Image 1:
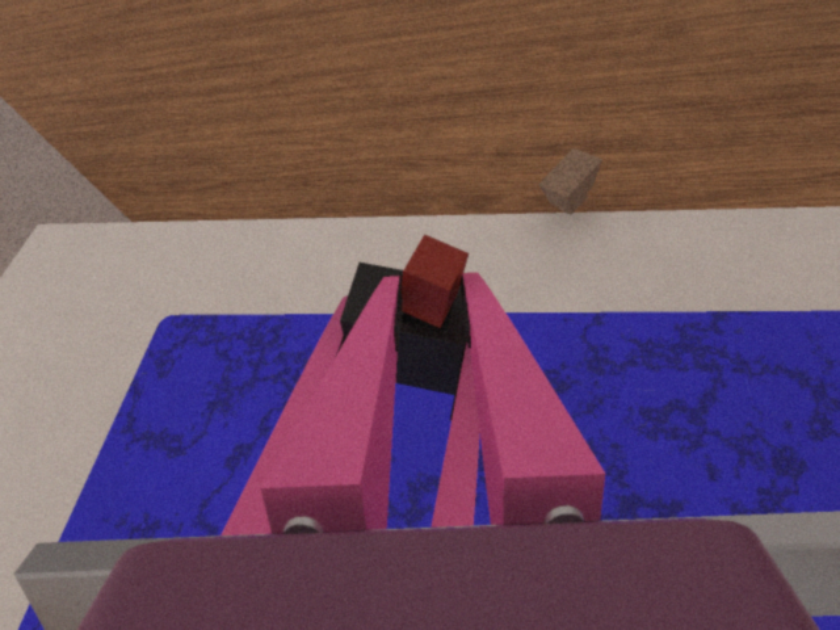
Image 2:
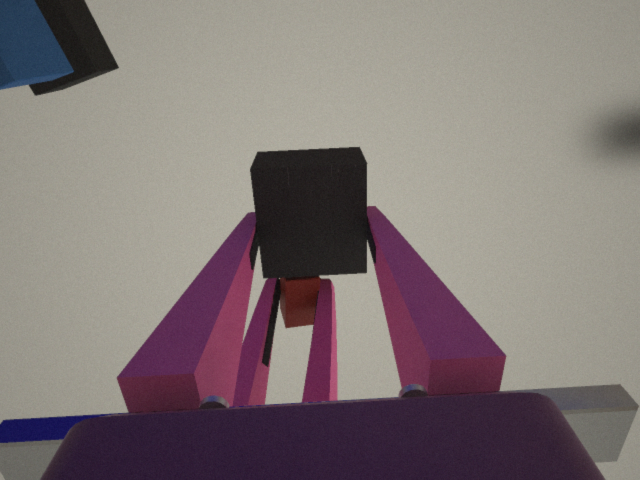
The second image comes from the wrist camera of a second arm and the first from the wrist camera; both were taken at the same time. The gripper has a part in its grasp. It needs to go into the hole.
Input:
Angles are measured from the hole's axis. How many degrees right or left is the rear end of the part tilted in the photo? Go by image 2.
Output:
4° left.
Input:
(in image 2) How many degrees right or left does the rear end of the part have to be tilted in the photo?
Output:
4° right.
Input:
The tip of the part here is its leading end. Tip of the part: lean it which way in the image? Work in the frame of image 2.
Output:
Left
